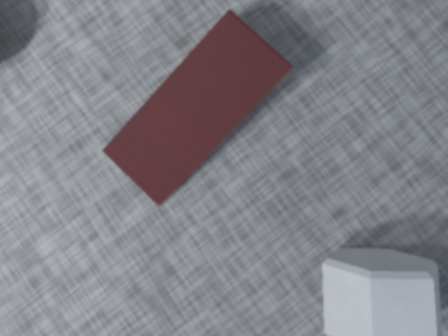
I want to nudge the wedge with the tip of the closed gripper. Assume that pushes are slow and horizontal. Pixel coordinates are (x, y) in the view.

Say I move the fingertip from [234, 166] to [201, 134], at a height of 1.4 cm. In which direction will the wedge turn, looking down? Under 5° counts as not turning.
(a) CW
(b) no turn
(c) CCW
a
